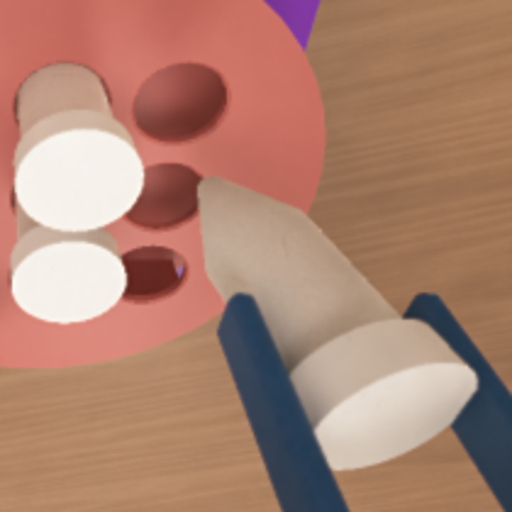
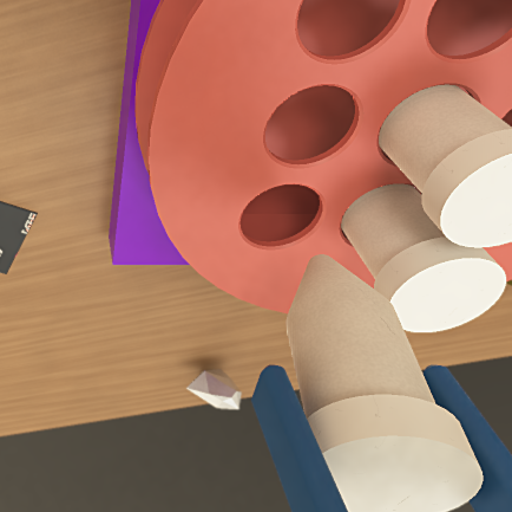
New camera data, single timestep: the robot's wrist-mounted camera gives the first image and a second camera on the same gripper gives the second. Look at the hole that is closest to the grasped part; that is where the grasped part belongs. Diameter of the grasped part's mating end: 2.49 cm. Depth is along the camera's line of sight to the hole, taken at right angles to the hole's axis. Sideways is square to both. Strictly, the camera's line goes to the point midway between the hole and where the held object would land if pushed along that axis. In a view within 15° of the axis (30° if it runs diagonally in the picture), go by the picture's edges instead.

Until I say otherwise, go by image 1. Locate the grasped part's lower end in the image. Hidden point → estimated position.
[209, 185]

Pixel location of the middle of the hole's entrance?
[180, 105]

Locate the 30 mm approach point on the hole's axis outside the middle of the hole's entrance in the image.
[214, 169]

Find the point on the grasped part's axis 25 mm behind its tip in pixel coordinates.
[265, 257]

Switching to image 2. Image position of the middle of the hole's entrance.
[281, 218]

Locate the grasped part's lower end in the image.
[320, 262]

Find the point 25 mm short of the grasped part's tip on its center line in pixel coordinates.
[342, 330]

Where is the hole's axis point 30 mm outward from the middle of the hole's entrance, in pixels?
[317, 284]

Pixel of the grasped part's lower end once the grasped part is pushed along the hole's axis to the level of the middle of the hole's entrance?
[285, 202]

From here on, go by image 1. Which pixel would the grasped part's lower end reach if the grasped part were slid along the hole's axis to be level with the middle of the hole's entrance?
[178, 125]

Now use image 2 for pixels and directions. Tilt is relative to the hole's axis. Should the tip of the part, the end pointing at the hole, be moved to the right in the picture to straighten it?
No

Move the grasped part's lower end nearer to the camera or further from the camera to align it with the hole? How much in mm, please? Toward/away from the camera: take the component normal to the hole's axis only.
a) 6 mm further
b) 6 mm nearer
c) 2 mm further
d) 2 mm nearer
a

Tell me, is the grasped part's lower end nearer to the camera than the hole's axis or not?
yes

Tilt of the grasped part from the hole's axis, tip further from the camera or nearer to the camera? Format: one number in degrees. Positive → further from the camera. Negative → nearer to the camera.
7.1

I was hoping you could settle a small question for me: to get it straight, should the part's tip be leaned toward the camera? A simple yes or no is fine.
Yes
